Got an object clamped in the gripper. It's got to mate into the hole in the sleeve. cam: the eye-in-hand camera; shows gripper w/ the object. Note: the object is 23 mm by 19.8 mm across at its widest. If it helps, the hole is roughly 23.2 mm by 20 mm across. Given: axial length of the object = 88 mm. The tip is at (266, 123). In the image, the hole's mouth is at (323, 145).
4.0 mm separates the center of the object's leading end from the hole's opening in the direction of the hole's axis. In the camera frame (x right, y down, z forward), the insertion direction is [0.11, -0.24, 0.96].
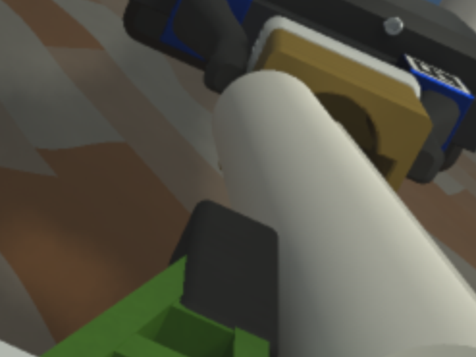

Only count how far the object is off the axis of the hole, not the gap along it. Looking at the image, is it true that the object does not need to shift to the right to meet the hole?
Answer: No
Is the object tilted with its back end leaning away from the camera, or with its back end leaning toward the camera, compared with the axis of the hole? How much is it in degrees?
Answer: Toward, 1°
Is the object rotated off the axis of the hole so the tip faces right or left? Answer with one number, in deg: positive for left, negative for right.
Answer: 9
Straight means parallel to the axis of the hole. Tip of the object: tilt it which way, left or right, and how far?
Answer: 9° to the right
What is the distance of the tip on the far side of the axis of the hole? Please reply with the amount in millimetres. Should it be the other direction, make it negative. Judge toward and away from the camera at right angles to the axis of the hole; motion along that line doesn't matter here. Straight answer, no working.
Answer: -6.1
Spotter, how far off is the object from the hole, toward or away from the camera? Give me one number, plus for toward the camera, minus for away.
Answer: +6.1 mm
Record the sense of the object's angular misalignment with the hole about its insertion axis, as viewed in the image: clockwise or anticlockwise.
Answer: anticlockwise
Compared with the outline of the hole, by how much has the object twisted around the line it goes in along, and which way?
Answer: Anticlockwise, 12°.
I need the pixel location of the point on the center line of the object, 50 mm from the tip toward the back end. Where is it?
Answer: (324, 243)
